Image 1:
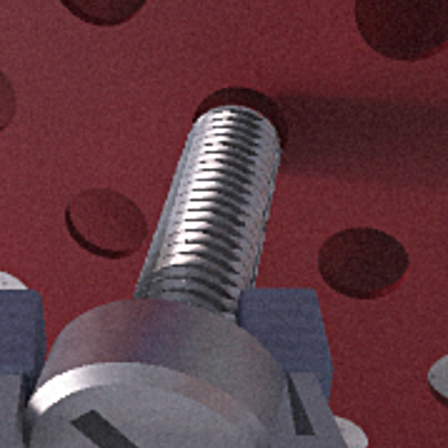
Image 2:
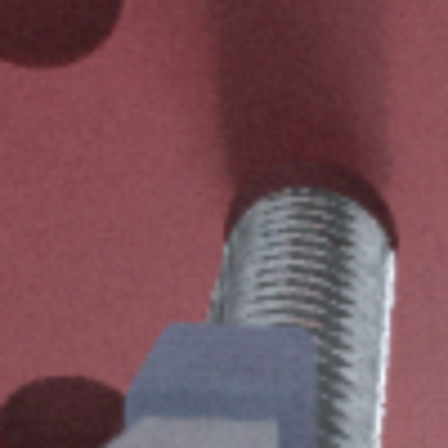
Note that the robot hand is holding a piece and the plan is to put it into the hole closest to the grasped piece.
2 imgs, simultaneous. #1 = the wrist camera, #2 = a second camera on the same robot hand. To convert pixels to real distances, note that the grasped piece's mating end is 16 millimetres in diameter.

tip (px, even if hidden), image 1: (235, 144)
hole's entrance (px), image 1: (239, 130)
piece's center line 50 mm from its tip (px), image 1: (180, 344)
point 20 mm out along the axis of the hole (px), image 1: (218, 195)
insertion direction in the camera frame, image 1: [0.24, -0.61, 0.75]
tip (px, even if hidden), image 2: (310, 260)
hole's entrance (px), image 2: (311, 239)
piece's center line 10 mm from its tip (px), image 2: (302, 310)
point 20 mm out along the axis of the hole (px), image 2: (294, 346)
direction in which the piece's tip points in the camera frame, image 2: [0.00, -0.55, 0.84]
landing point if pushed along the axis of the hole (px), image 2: (313, 240)
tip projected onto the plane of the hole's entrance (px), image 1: (239, 131)
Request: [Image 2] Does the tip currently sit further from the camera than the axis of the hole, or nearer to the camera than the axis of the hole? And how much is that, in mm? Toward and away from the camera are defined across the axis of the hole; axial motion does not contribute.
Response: 0 mm
